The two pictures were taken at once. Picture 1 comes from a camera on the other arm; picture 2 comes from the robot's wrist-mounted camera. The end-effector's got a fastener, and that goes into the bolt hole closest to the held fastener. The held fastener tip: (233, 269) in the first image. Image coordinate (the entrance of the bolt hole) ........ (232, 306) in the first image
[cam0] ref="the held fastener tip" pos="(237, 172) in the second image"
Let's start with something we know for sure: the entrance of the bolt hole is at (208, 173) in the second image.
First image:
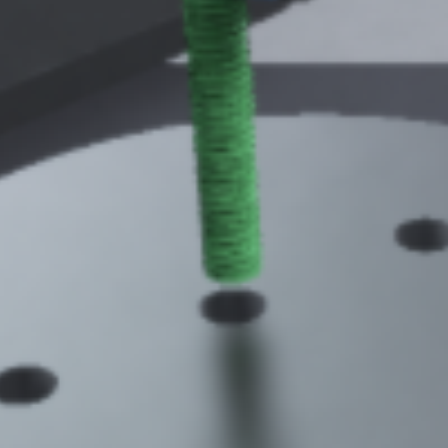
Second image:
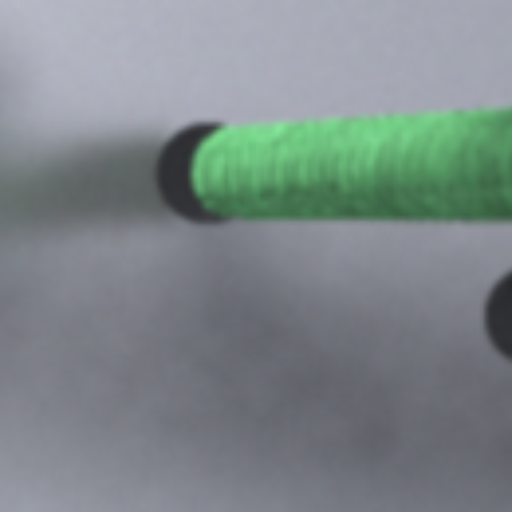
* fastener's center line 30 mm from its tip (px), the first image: (218, 61)
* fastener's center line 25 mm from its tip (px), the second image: (453, 166)
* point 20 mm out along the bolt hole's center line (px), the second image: (364, 166)
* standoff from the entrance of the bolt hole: 5 mm
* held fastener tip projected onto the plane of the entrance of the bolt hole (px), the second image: (200, 174)
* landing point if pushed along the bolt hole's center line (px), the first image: (235, 303)

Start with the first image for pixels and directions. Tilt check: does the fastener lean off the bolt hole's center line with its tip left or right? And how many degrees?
0°

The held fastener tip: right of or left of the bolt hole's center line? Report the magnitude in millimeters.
0 mm

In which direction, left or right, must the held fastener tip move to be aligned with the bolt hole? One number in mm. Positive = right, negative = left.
0

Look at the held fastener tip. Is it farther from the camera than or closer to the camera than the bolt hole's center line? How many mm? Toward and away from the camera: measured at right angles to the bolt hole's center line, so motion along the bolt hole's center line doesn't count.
farther, 1 mm

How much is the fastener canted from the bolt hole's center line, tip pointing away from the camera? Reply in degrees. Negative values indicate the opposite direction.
0

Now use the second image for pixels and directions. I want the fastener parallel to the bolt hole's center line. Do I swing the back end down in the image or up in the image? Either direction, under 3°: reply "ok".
ok
